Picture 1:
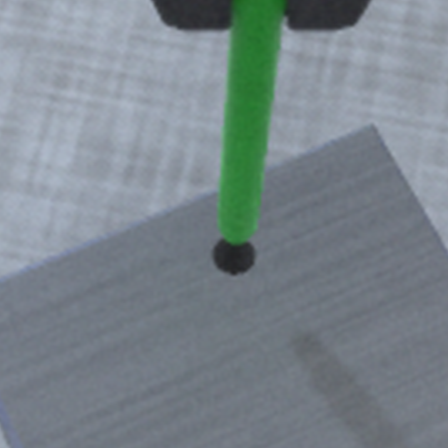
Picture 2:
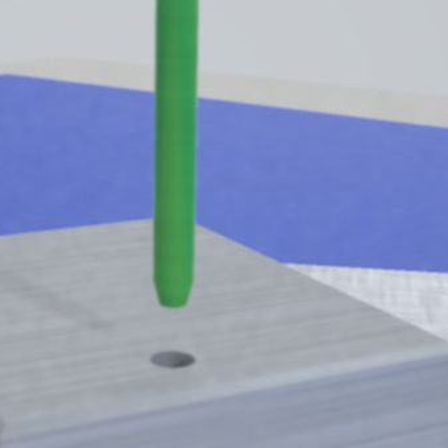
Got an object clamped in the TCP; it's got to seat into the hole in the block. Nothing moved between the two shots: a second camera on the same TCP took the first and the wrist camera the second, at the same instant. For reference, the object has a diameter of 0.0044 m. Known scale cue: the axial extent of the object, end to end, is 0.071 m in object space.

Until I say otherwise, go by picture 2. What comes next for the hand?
It's lined up and straight, so push it straight in.
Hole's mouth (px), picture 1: [234, 254]
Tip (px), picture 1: [236, 232]
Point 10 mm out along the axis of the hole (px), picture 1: [237, 216]
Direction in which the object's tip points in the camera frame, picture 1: [0.00, 0.36, 0.93]
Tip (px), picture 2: [173, 303]
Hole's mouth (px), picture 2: [172, 359]
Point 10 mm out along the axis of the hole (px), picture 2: [173, 267]
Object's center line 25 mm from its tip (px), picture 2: [176, 65]
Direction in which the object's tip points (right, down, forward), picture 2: [0.00, 0.98, 0.19]
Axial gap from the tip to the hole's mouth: 6.1 mm
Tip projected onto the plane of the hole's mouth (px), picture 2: [172, 359]
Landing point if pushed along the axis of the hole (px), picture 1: [234, 255]
